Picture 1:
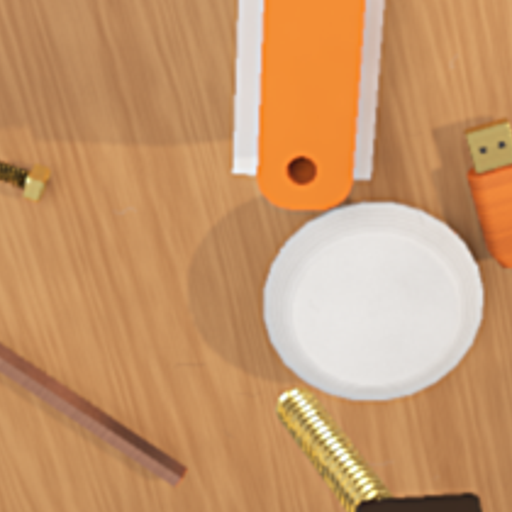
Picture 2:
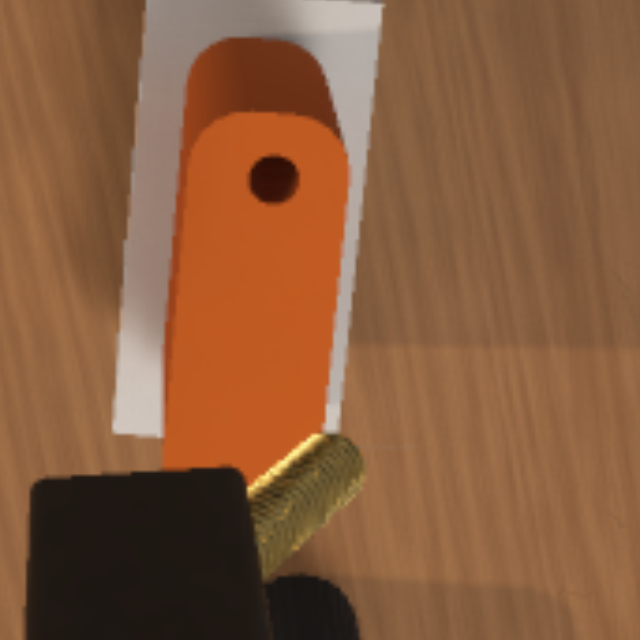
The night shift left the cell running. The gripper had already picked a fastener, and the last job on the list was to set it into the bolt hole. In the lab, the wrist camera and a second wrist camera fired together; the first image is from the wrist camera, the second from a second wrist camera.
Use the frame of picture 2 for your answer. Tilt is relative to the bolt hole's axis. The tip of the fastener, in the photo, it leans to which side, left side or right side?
right
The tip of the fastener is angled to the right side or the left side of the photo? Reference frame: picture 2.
It is angled to the right side.
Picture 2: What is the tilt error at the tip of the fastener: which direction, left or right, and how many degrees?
Right, 24°
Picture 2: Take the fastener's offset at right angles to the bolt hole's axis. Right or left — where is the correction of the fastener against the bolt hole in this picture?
Left
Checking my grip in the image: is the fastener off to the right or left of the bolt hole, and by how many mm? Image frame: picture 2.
Right, 1.4 mm
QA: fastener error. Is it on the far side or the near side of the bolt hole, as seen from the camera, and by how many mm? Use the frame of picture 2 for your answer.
Near side, 3.2 mm
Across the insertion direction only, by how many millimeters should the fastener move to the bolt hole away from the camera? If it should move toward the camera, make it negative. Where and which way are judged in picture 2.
+3.2 mm
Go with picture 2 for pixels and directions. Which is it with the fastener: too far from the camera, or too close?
Too close to the camera, 3.2 mm.
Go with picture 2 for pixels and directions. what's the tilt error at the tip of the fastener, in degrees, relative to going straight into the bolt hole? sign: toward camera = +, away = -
-11°
